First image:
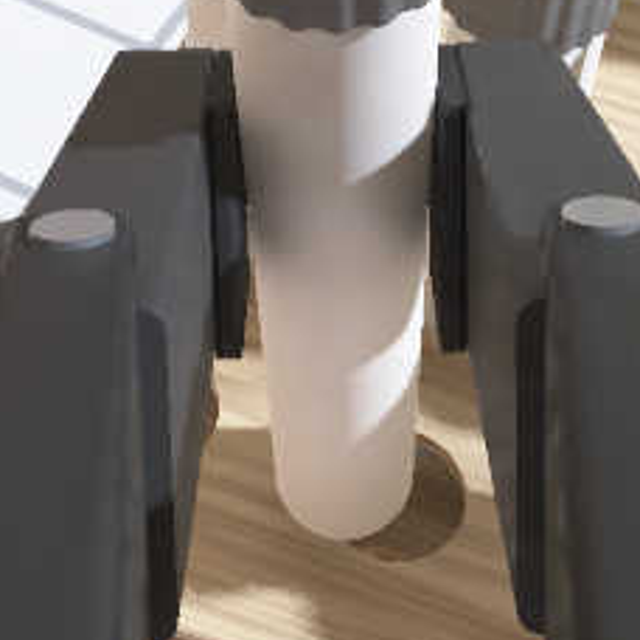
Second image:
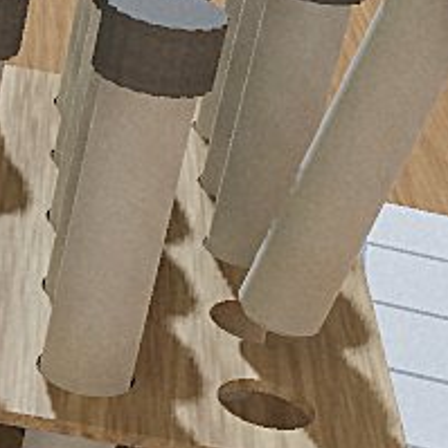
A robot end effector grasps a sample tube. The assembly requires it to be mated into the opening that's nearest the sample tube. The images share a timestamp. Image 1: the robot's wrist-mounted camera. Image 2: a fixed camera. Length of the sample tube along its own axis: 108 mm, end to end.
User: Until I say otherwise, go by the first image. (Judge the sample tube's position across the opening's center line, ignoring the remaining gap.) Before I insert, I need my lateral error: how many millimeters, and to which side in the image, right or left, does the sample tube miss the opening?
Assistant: 5.5 mm, left
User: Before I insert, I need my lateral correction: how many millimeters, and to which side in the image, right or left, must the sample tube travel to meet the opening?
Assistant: 5.5 mm, right
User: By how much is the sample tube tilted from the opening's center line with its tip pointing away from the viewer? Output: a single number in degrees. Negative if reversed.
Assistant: 10
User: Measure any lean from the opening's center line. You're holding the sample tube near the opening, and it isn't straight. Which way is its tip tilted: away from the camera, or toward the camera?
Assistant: away
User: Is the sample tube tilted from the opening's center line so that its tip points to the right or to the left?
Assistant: Right
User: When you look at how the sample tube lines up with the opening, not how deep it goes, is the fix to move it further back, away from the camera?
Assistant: Yes
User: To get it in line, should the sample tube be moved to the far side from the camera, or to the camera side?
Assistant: To the far side from the camera, 1.3 mm.
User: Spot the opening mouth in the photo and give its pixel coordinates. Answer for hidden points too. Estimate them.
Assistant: (394,492)
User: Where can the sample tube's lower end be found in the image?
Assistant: (344,473)
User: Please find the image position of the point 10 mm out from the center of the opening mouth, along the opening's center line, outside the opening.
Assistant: (403,442)
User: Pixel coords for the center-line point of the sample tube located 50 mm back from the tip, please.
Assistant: (339,256)
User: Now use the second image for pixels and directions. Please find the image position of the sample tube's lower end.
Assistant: (276,316)
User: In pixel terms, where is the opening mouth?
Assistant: (255,321)
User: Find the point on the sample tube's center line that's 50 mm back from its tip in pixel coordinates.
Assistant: (411,46)
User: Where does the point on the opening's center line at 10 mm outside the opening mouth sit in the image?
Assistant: (269,268)
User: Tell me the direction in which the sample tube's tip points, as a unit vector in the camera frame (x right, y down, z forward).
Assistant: [-0.33, 0.82, 0.47]
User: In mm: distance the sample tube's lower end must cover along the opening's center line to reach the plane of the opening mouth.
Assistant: 4.2 mm
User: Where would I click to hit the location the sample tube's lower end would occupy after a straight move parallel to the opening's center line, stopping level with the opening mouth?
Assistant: (270,338)
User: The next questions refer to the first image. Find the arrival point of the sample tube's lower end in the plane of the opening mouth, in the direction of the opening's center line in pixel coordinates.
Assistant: (341,494)
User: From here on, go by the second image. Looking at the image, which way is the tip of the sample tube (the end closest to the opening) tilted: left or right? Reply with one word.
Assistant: left
